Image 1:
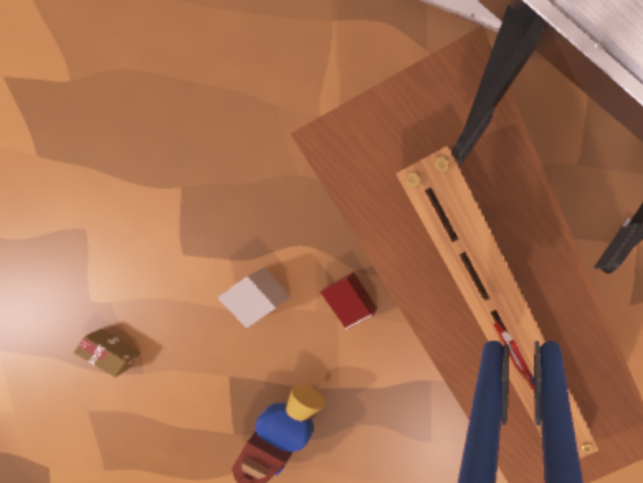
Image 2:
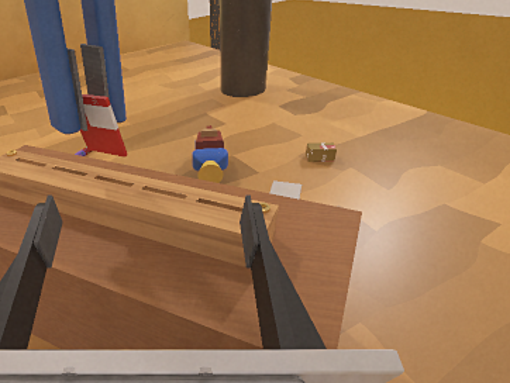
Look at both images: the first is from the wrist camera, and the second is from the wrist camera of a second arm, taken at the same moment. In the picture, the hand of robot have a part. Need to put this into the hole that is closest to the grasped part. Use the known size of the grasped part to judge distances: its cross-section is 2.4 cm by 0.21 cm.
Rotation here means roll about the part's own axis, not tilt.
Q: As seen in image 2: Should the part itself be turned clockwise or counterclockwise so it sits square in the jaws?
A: Clockwise
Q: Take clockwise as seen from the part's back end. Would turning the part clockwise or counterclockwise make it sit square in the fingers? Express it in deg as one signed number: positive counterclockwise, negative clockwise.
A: -26
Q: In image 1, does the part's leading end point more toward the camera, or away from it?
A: Away
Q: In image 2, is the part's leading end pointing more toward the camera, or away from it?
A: Away
